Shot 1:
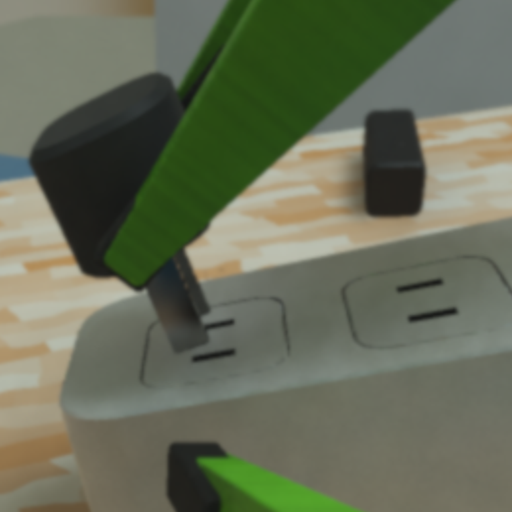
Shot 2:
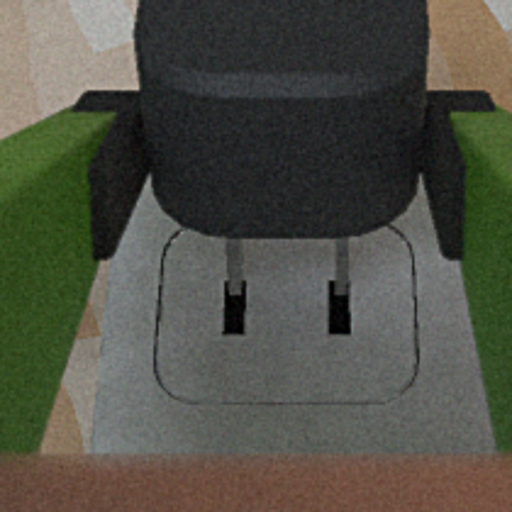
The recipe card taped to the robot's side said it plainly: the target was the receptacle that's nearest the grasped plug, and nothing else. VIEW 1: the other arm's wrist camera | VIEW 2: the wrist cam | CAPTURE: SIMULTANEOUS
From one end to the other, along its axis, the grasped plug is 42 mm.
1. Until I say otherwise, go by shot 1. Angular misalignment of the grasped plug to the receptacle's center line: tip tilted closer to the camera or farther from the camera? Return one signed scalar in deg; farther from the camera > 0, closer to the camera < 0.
-1.2
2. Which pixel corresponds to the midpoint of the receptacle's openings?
[213, 340]
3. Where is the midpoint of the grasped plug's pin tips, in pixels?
[193, 332]
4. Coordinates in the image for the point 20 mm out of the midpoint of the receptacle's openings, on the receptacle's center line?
[191, 233]
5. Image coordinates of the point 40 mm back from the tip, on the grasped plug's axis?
[100, 120]
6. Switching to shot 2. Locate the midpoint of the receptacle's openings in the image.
[287, 307]
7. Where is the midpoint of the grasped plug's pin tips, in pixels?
[288, 276]
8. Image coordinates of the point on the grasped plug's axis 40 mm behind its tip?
[282, 19]
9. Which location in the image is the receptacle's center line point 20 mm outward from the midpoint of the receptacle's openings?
[282, 220]
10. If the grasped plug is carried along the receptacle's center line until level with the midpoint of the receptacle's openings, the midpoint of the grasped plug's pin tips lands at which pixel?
[289, 285]
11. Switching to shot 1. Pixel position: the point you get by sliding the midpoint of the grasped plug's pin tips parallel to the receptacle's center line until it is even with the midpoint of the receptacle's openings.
[196, 342]
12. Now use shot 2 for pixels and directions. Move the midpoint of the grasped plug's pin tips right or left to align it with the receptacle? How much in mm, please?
Left, 0.4 mm
